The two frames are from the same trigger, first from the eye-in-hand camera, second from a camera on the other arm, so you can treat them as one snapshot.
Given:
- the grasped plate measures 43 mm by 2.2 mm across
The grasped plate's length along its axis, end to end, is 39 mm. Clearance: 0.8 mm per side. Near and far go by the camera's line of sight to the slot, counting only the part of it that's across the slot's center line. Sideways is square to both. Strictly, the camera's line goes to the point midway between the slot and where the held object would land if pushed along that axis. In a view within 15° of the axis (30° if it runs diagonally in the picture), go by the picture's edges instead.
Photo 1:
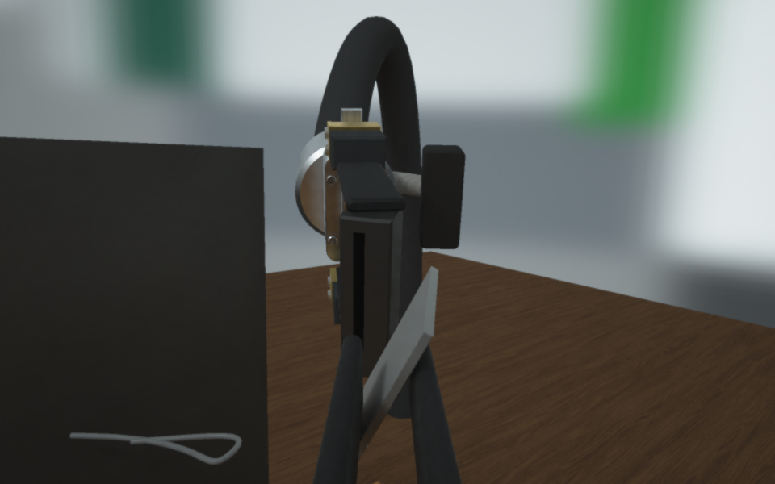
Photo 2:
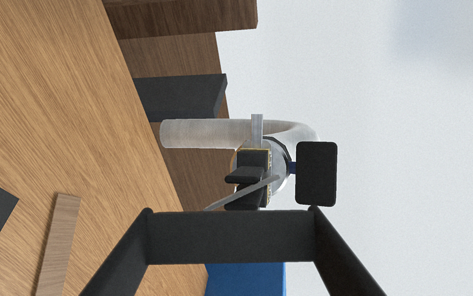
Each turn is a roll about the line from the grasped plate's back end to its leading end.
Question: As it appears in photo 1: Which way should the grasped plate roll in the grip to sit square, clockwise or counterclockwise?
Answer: counterclockwise
